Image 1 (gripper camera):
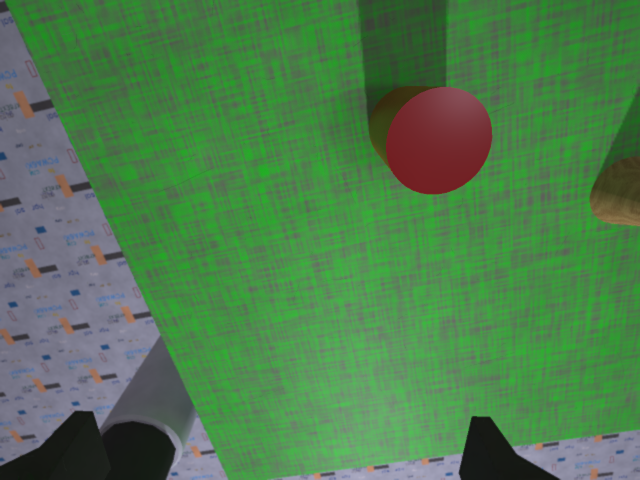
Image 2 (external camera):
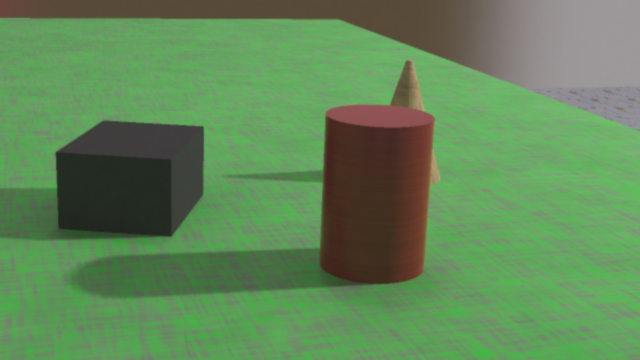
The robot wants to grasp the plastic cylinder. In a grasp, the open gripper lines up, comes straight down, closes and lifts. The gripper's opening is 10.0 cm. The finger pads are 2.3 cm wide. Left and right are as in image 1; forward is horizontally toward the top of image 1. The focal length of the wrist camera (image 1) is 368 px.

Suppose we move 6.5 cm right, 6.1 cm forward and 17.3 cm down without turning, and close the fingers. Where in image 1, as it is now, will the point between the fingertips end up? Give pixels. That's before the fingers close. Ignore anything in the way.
(407, 135)

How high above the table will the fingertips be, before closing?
4.6 cm

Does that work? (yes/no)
yes

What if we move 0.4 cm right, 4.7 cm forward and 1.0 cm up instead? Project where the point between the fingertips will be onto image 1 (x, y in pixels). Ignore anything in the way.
(288, 322)

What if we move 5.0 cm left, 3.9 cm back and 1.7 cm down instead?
(153, 476)

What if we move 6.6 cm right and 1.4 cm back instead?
(513, 478)

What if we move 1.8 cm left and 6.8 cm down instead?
(257, 305)

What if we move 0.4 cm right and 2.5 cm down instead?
(302, 376)
